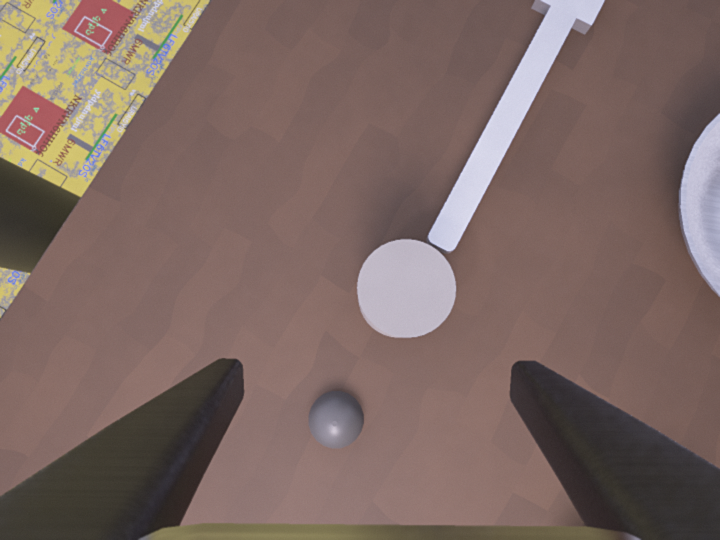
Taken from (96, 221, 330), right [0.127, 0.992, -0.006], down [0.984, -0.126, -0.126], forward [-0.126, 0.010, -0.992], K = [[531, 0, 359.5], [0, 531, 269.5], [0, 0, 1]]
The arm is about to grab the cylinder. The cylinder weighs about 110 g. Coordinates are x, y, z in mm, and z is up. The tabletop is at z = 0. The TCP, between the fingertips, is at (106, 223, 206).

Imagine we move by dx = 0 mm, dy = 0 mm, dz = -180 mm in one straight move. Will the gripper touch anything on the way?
No.

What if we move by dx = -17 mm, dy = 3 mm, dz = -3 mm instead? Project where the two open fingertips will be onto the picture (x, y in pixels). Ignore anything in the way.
(252, 306) and (508, 308)

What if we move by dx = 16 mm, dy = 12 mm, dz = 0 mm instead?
(302, 445) and (573, 447)
